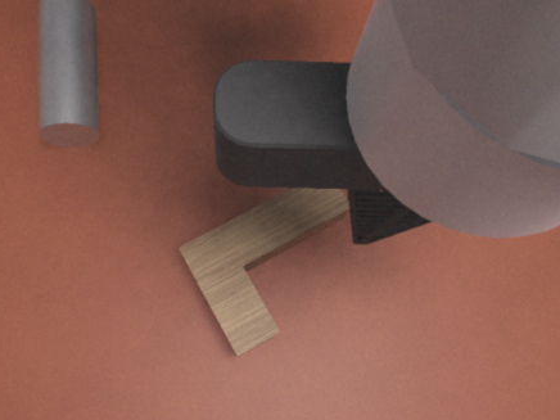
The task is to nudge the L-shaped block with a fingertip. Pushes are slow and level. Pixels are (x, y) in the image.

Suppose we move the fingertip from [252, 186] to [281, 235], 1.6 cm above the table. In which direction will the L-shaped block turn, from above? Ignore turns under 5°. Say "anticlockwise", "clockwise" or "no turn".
clockwise
